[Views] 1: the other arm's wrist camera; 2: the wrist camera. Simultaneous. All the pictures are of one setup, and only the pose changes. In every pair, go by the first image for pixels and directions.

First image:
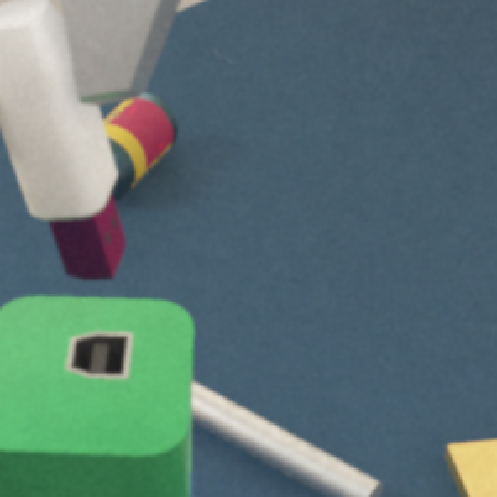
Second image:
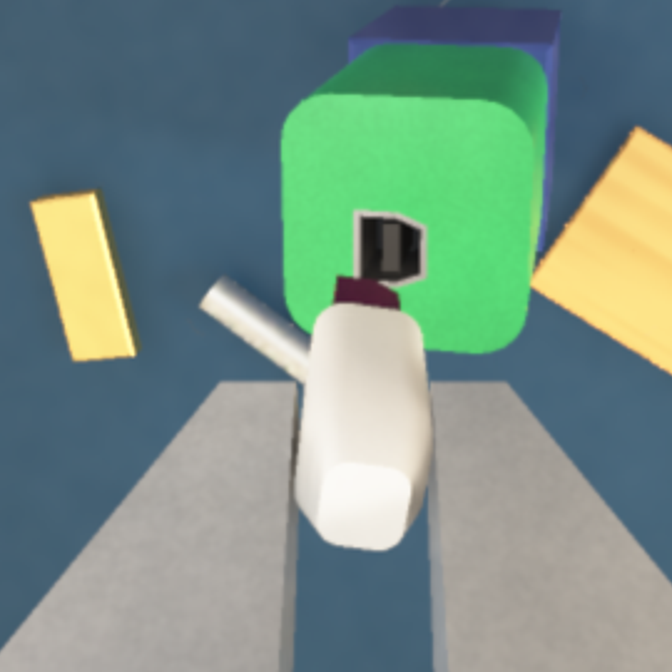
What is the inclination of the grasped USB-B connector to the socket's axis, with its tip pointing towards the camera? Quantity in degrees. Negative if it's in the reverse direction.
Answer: 2
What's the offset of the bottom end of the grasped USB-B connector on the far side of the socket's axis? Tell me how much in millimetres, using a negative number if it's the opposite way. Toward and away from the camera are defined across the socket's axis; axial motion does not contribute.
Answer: 2
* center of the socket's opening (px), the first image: (99, 354)

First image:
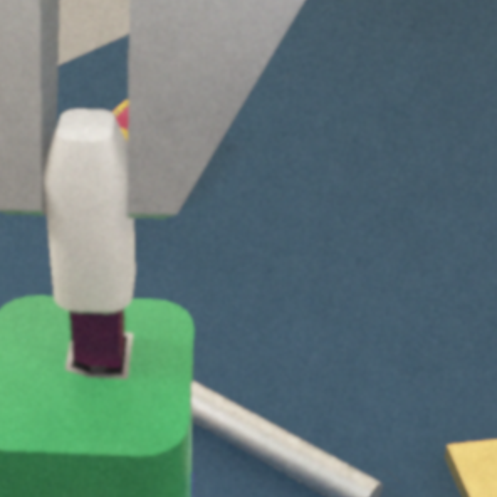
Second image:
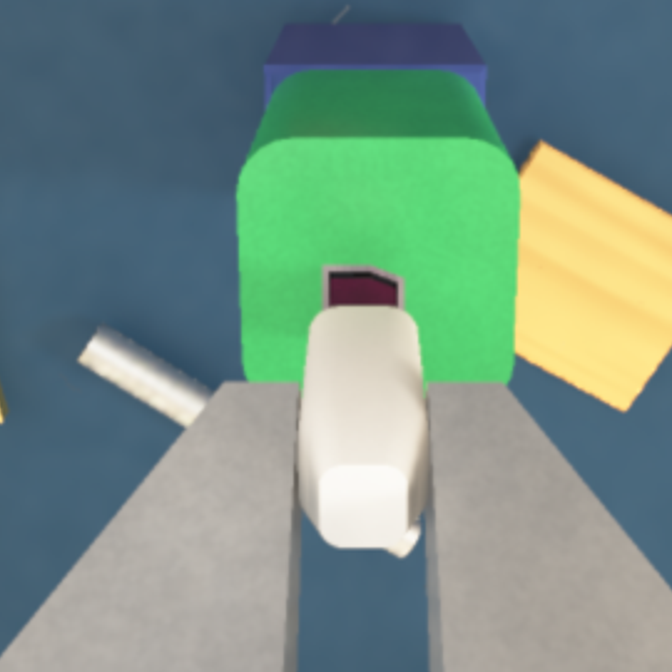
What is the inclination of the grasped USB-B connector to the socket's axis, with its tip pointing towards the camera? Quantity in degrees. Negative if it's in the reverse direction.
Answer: 0
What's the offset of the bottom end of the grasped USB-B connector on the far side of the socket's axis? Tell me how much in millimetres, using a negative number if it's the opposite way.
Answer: 0
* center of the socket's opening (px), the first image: (99, 354)

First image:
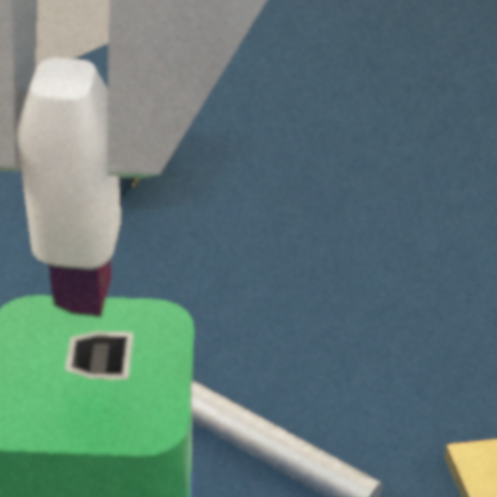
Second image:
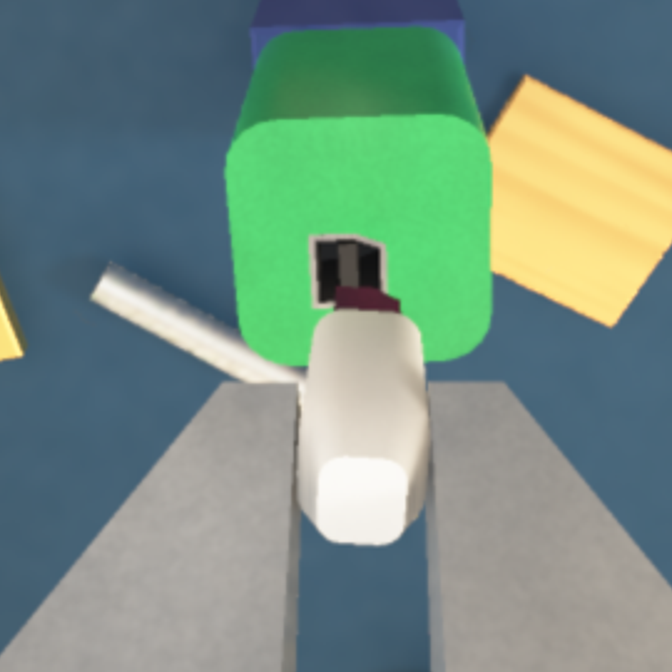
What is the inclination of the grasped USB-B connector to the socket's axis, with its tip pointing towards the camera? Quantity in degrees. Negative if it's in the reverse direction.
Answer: -9
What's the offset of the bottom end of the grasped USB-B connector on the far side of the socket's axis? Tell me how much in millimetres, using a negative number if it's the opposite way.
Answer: 1
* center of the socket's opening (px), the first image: (99, 354)
